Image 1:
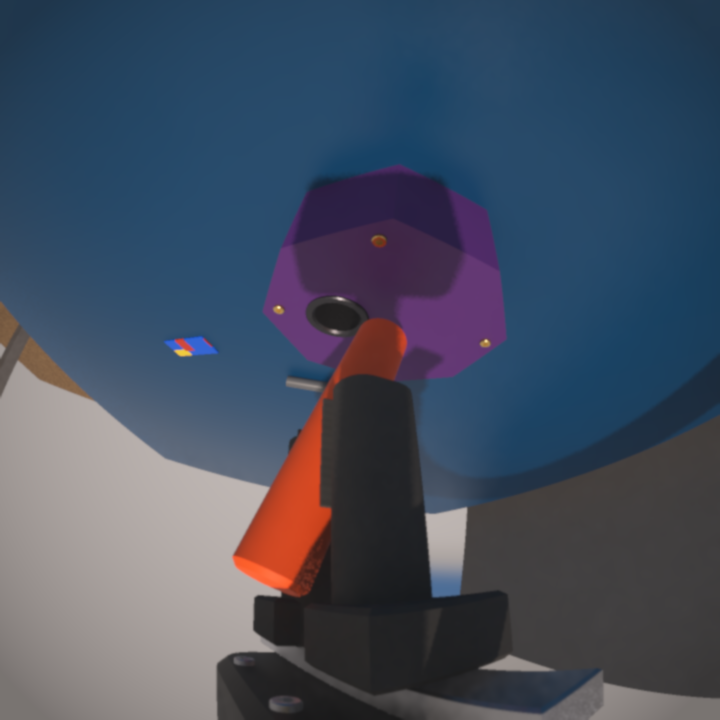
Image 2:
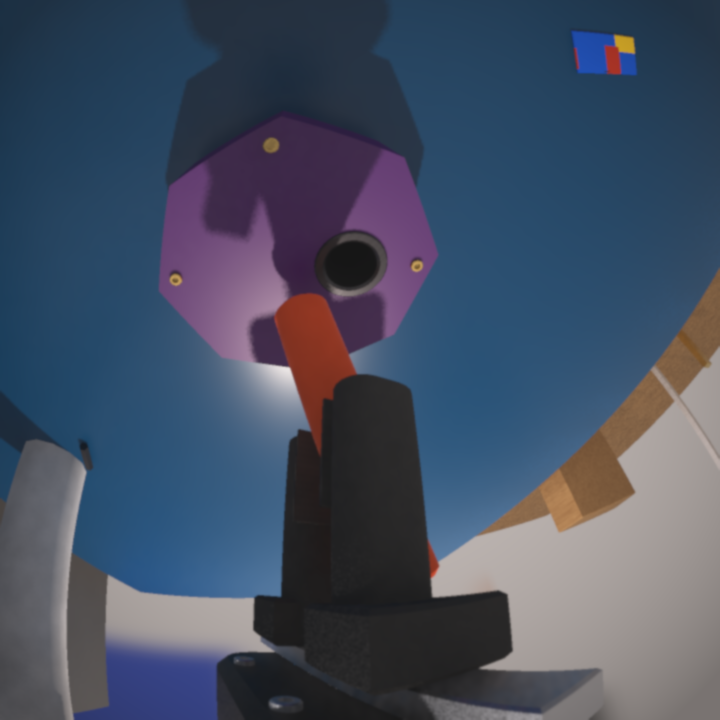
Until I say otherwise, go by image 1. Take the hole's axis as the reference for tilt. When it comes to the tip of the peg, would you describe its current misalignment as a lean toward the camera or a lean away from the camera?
Away
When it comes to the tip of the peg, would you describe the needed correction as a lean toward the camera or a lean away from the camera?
Toward
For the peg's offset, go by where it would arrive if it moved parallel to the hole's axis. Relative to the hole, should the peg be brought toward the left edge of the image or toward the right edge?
It should be brought toward the left edge.
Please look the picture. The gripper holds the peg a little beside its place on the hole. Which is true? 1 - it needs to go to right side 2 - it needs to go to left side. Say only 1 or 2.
2
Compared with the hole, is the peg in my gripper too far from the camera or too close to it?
It's too close to the camera.
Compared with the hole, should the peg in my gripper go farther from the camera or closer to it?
It should go farther from the camera.
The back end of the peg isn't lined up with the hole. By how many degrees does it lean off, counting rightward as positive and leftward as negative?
-13°
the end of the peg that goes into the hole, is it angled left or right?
right
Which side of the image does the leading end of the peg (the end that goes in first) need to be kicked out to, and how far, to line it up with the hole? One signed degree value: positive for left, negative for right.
13°
